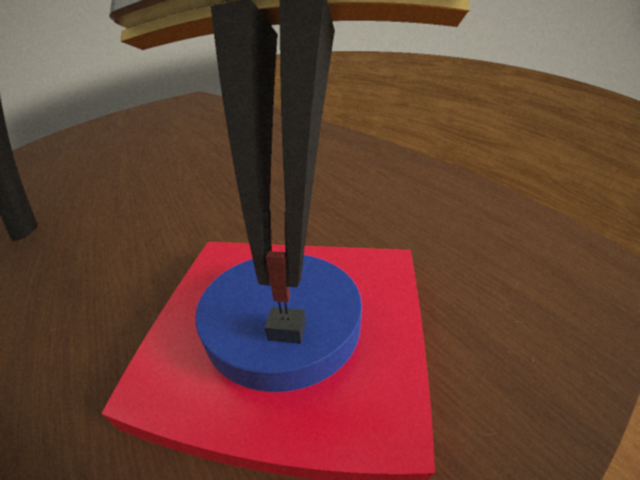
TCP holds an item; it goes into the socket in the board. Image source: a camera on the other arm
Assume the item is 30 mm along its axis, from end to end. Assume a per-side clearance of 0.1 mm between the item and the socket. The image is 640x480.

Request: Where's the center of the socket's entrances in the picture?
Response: (284,318)
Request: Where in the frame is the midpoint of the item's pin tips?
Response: (283,313)
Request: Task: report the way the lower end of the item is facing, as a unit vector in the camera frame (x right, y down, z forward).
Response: [0.03, 0.84, 0.54]
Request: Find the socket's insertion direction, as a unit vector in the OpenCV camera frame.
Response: [0.04, 0.84, 0.55]
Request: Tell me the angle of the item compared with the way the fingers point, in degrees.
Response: 19°
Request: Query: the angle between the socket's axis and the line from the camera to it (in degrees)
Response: 44°
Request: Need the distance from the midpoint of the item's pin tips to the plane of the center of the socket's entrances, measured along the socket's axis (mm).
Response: 3.4 mm
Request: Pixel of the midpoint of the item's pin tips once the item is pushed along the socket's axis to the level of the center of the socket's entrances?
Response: (284,318)
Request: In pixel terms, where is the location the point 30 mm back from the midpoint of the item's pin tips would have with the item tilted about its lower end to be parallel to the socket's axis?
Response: (274,254)
